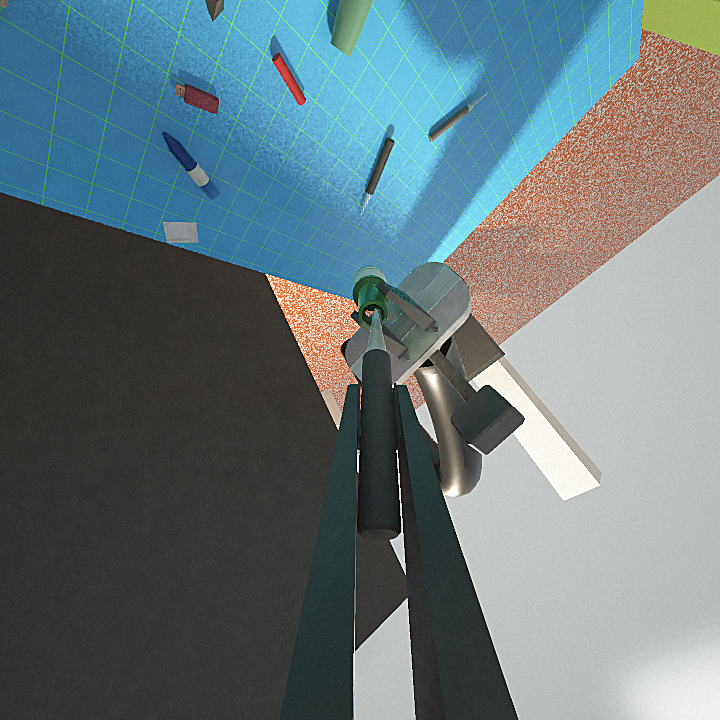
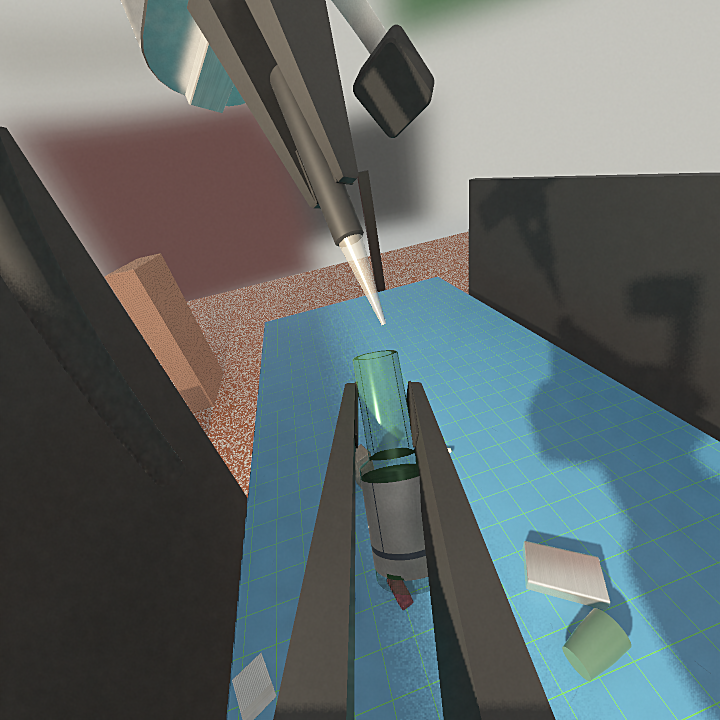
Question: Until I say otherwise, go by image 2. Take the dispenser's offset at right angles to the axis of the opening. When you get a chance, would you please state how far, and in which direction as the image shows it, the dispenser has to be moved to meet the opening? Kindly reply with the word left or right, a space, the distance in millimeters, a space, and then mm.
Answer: left 5.5 mm

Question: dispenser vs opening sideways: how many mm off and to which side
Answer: 5.5 mm, right

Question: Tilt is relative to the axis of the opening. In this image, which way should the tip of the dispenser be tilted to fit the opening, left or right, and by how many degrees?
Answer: Left, 12 degrees

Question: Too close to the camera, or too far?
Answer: Too far.

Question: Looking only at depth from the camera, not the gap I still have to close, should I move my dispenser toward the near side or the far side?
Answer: Toward the near side.

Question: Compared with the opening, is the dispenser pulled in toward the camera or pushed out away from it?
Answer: Pushed out

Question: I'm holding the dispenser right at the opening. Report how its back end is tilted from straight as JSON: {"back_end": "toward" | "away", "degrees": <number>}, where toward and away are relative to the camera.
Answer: {"back_end": "toward", "degrees": 11}

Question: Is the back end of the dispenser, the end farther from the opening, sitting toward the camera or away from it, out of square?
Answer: Toward the camera
